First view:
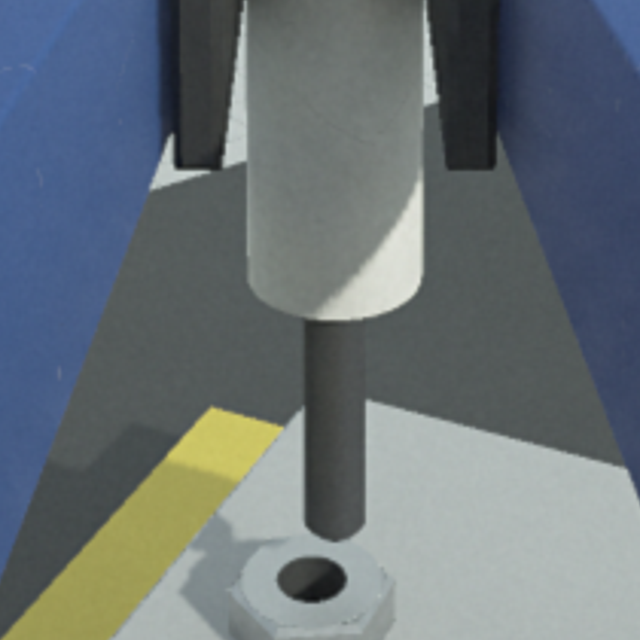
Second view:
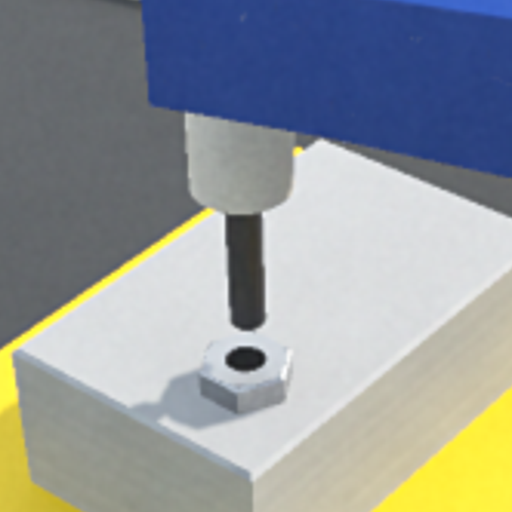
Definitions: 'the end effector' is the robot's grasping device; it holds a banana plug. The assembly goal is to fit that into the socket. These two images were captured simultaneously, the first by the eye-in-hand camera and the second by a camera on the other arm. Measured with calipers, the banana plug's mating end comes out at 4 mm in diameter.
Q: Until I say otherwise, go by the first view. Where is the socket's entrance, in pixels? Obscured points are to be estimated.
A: (311, 579)
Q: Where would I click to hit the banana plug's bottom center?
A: (334, 527)
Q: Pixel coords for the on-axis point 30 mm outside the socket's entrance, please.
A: (310, 152)
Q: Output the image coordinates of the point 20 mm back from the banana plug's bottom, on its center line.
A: (334, 244)
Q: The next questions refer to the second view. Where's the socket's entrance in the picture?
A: (245, 359)
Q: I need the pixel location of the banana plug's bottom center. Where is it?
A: (248, 323)
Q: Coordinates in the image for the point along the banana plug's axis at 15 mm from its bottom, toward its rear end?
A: (243, 209)
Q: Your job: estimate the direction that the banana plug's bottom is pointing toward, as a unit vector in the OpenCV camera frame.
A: [0.02, 0.72, 0.69]
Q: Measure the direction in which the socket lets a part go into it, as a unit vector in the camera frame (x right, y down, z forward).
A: [0.02, 0.72, 0.69]
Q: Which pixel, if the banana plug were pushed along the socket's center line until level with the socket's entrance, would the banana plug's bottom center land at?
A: (249, 351)
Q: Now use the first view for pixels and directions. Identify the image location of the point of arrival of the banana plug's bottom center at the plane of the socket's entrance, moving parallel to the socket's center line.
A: (334, 579)
